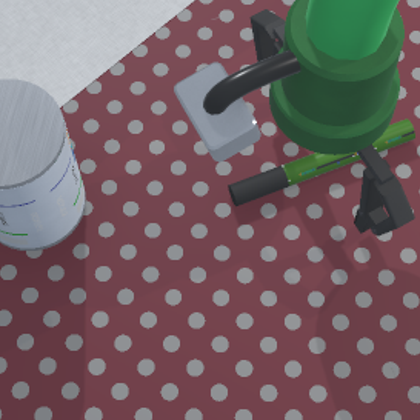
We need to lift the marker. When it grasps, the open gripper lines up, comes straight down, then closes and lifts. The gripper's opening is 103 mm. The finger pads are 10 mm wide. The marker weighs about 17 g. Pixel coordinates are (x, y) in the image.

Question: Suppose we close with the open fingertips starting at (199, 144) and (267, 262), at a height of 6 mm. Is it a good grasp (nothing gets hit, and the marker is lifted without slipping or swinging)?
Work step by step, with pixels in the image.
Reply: Way in: clear.
The fingers overlap it by 10 mm from their tips.
Width at the pads: 15 mm
Once gripped, the pads press on it head-on.
Weight: about 17 g
Center of mass: (322, 162), 69 mm horizontally from the middle of where it's gripped
The pads can hold that.
Answer: Yes.
